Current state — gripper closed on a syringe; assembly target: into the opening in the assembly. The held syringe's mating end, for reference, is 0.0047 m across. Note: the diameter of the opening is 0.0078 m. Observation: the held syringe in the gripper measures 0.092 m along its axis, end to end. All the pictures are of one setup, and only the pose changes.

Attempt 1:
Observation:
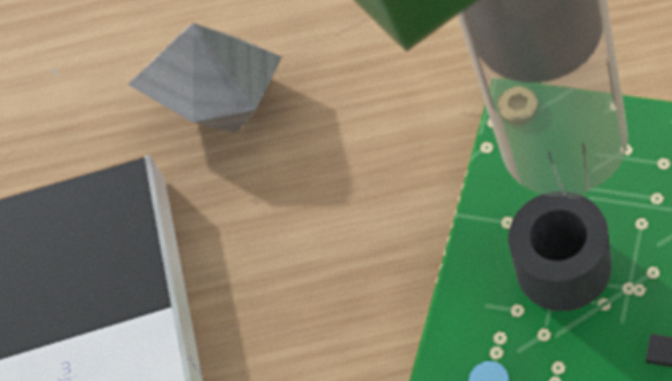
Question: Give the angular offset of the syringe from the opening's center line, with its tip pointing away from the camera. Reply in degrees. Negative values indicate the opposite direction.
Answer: 0
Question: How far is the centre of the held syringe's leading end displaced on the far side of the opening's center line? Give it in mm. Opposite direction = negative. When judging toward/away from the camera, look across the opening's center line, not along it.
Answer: +2.3
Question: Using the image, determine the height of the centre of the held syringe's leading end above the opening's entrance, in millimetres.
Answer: 8.6

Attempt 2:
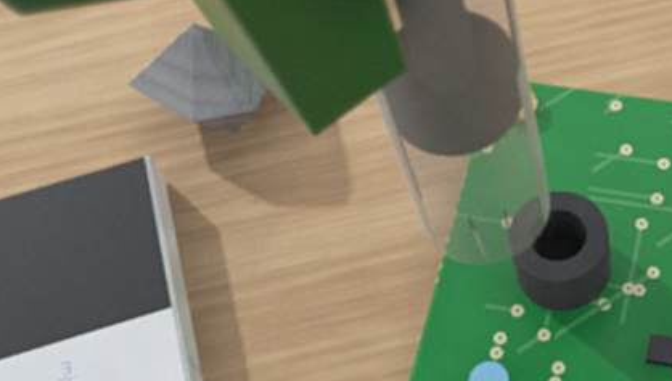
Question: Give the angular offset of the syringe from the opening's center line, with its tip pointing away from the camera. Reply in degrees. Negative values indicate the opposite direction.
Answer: 0
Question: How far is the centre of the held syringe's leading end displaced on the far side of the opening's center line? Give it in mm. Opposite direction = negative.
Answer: -4.3
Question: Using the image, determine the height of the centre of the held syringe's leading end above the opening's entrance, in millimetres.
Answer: 8.1

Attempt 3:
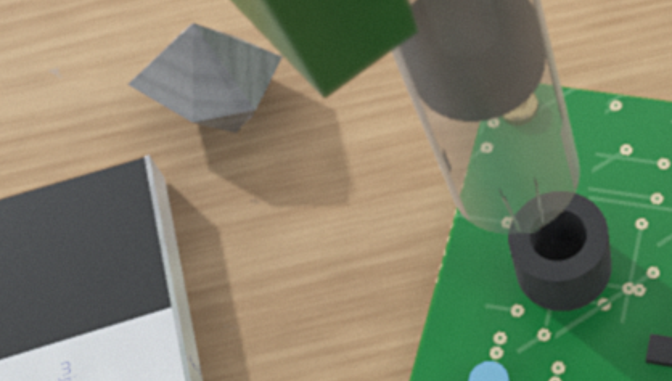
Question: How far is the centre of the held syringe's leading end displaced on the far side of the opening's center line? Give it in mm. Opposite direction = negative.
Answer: -2.5
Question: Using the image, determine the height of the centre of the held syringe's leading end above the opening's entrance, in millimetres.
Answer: 10.6

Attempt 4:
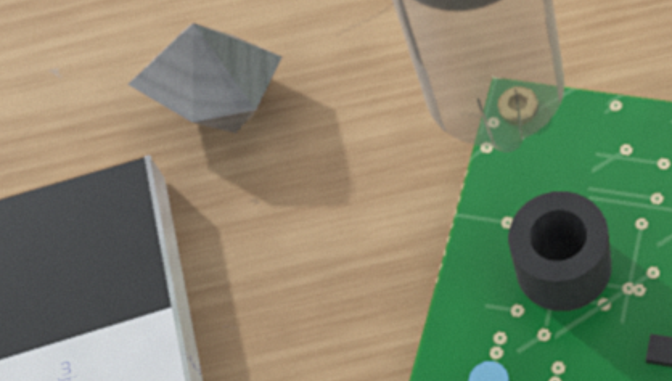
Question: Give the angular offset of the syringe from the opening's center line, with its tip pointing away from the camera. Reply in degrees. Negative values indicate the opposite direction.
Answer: +1
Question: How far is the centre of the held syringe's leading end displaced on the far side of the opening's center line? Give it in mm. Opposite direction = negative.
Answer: +1.3
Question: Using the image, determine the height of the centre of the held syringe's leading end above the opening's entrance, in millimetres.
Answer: 24.8

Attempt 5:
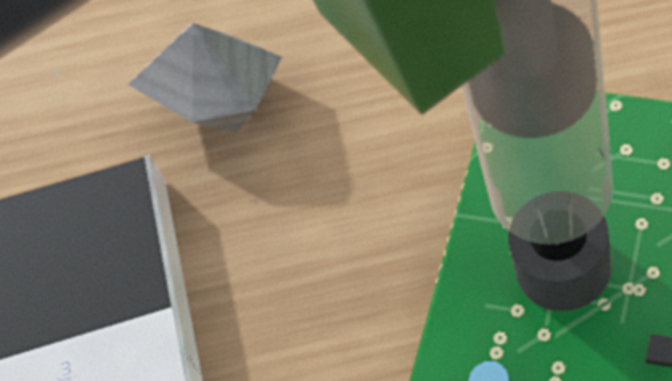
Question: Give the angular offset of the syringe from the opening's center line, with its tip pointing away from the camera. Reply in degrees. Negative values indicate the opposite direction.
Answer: 0
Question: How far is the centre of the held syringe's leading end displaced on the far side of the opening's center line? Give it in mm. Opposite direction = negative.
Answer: -0.1
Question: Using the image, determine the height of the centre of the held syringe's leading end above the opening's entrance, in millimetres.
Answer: 1.3

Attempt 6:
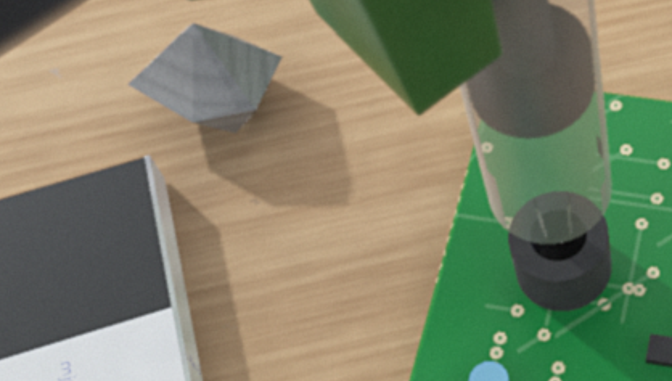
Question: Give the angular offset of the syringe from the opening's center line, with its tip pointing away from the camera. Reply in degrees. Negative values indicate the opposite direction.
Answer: 0
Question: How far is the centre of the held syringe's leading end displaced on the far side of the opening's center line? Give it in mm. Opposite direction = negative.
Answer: 0.0
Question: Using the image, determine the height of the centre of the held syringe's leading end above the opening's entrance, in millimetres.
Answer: 1.2

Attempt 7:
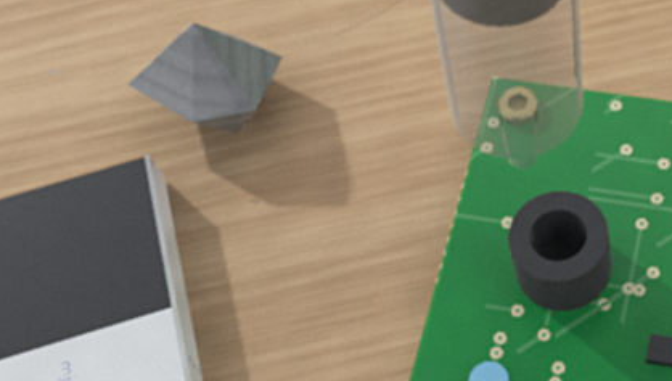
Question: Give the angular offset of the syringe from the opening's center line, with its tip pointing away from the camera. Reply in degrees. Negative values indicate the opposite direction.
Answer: -1
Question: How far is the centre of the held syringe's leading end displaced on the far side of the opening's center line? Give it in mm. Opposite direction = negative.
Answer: +3.9
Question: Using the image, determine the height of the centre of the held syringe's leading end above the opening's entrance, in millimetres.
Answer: 15.8

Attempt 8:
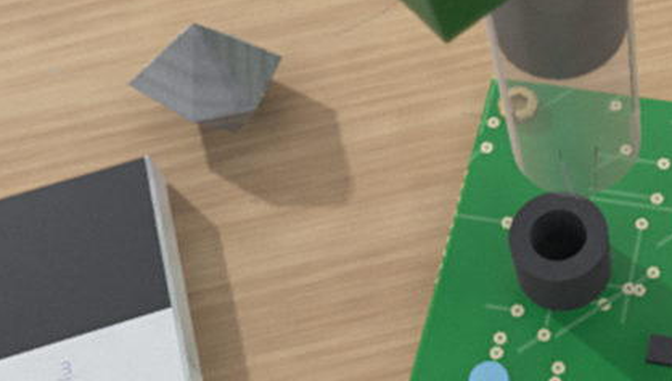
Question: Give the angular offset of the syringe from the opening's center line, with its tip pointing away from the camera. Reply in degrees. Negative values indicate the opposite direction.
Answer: 0
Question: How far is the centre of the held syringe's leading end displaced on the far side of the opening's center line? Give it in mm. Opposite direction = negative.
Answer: +1.3
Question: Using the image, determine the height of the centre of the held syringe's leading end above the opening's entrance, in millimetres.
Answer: 10.0
